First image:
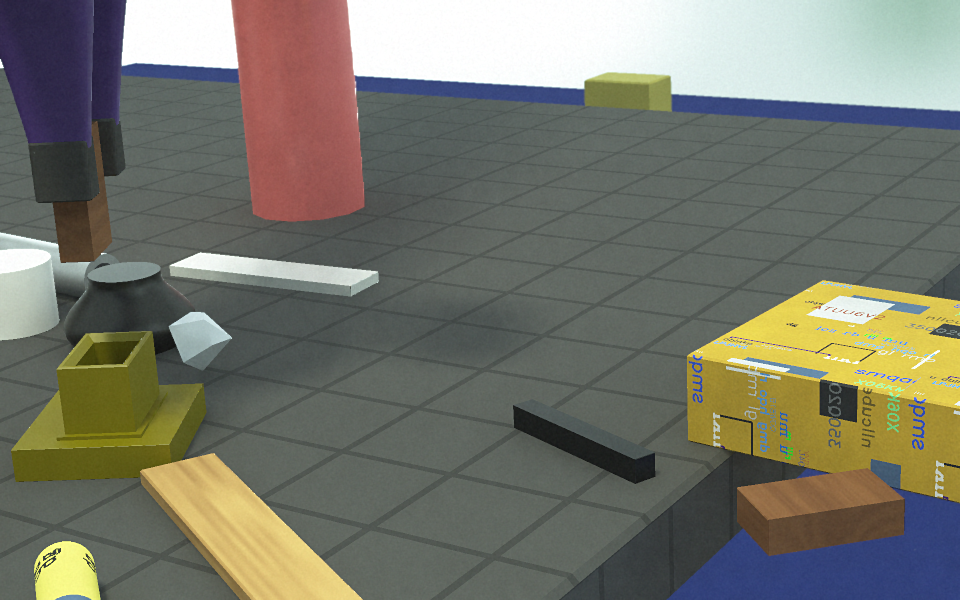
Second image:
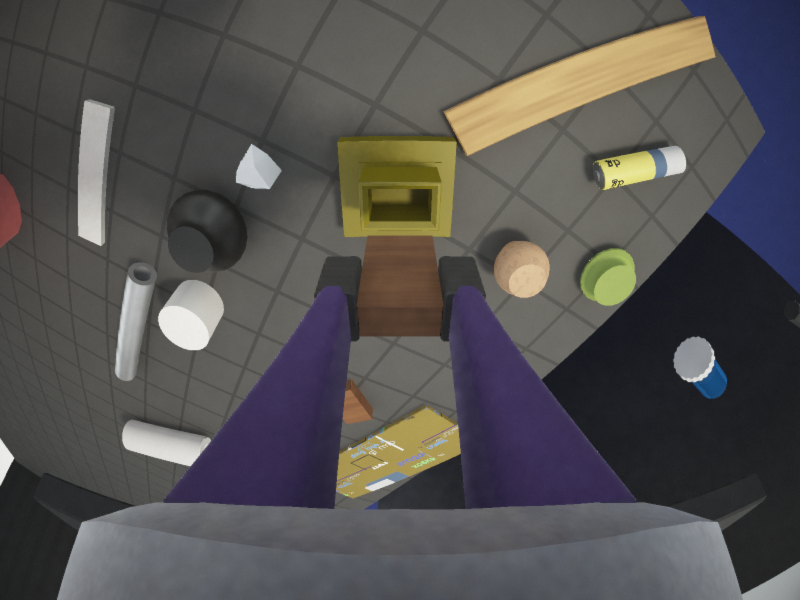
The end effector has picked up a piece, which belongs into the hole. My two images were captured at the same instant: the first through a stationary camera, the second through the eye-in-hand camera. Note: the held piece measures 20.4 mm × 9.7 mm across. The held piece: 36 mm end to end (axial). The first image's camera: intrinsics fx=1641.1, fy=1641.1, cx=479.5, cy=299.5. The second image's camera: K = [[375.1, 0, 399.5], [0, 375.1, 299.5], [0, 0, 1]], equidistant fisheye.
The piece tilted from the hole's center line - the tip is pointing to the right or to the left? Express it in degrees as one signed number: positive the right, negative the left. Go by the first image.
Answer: 0
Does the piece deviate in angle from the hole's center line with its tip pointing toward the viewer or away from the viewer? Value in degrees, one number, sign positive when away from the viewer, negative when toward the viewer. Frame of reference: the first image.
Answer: 0
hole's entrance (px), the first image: [105, 348]
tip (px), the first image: [87, 252]
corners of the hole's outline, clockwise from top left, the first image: [93, 336], [138, 334], [118, 361], [70, 363]
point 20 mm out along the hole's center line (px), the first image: [97, 283]
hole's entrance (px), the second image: [400, 207]
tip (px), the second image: [399, 248]
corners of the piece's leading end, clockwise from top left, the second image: [367, 235], [432, 235], [431, 261], [368, 261]
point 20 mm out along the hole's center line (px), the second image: [400, 230]
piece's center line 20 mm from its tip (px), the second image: [399, 284]
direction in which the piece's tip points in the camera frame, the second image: [0.00, -0.60, 0.80]
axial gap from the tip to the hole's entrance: 29 mm
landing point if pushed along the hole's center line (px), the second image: [399, 211]
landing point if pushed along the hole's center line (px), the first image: [99, 348]
